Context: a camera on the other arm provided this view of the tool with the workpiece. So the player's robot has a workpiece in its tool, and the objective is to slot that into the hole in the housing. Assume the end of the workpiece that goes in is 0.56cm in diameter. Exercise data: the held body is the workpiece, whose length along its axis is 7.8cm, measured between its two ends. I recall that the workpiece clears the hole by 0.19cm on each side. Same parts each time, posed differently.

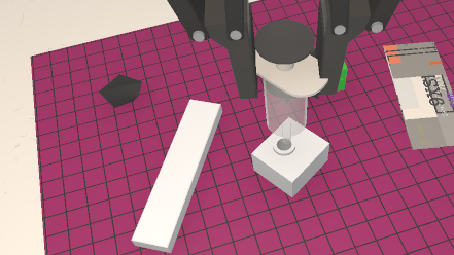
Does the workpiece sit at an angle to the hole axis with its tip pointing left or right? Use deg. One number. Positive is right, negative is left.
0
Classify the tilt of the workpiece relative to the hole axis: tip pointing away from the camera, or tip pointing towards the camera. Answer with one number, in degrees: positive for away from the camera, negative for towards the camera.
0
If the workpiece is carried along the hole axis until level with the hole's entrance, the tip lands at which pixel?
[287, 144]

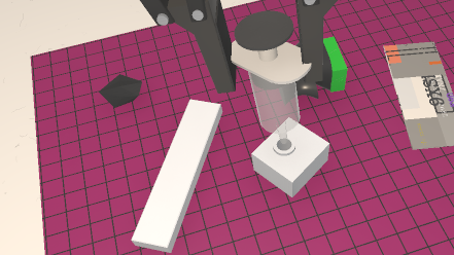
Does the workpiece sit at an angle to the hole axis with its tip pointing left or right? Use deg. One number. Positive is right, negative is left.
6
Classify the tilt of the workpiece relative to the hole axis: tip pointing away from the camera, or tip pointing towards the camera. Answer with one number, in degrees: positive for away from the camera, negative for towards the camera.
-5
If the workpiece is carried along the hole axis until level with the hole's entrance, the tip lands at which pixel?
[284, 146]

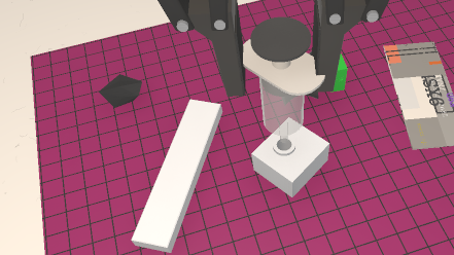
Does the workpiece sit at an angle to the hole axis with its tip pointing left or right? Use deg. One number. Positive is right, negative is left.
0
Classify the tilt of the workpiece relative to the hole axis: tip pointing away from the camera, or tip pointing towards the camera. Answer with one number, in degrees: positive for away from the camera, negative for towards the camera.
0
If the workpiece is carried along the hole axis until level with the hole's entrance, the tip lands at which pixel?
[284, 144]

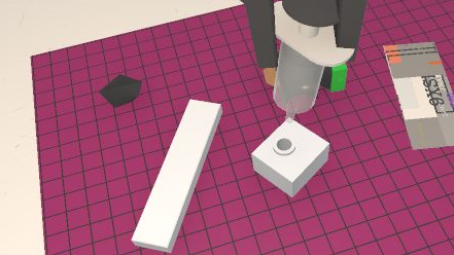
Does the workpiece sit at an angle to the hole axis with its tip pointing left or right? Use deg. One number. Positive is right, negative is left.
-8
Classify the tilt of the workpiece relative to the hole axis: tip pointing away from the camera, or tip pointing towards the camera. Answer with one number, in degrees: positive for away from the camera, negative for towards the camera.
-1
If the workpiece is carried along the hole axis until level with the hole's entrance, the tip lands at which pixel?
[289, 142]

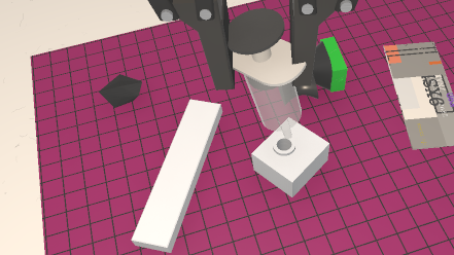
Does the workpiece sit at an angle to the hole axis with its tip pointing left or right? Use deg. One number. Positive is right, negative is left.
11
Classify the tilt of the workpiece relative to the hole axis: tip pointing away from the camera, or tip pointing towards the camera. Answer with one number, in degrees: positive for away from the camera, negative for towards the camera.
-1
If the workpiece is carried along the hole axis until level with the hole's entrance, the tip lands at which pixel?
[288, 147]

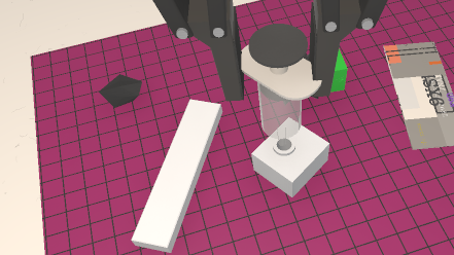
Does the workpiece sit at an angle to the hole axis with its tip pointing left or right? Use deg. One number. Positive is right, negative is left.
0
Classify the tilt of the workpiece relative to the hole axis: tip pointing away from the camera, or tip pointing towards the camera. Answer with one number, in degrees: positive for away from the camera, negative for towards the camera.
0
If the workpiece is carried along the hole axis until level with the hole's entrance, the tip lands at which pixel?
[282, 143]

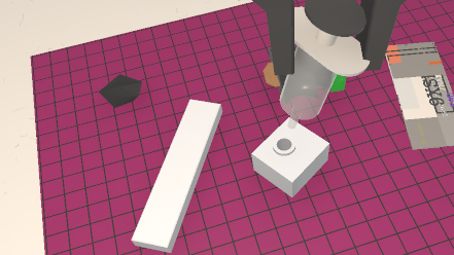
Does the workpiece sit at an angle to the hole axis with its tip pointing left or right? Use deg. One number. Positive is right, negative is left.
-14
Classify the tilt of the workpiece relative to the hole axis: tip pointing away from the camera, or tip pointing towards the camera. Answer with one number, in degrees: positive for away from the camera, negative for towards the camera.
-1
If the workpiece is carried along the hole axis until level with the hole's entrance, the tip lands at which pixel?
[291, 146]

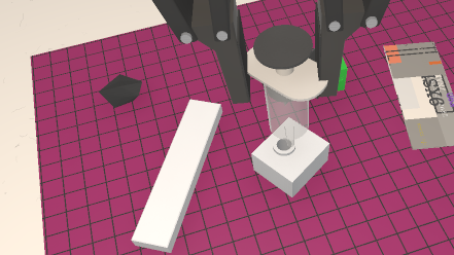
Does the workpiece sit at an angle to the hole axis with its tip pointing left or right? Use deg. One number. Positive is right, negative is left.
2
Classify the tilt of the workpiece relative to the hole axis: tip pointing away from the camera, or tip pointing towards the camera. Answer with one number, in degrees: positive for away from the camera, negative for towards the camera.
0
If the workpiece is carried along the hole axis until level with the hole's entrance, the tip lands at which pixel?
[290, 144]
